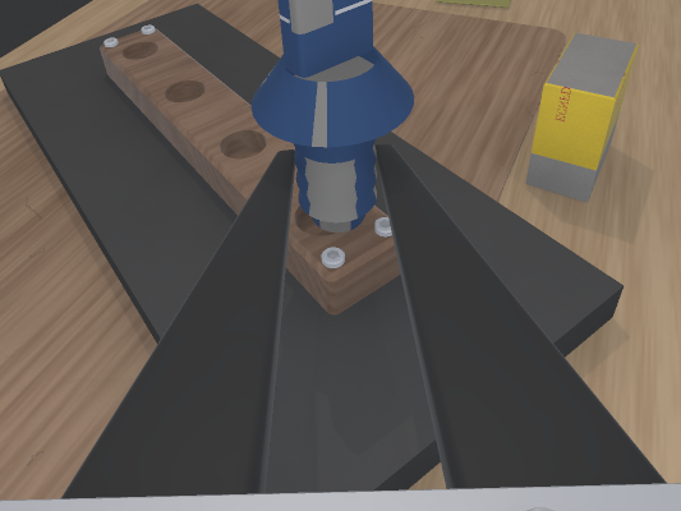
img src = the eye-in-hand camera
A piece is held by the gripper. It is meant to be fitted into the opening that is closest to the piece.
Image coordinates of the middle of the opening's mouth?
(322, 215)
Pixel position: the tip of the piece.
(338, 214)
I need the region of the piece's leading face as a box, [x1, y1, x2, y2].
[312, 197, 364, 232]
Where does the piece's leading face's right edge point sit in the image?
(364, 212)
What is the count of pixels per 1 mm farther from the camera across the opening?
2.2
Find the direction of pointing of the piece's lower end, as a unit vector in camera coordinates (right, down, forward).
[0.08, 0.80, 0.59]
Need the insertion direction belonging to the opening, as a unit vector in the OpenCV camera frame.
[0.08, 0.80, 0.60]
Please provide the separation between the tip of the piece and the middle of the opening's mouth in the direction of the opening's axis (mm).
1
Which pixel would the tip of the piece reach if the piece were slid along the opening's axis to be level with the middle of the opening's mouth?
(338, 217)
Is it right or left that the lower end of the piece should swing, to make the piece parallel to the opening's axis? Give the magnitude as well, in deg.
0°
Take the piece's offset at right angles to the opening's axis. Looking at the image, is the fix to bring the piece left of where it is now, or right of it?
The fix is to bring it left.
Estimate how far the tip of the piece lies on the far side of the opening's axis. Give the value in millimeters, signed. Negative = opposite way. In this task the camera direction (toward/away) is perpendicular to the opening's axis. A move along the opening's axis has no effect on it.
-1
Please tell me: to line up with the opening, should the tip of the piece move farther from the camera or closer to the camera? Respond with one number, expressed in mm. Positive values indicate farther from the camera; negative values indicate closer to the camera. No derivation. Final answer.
1
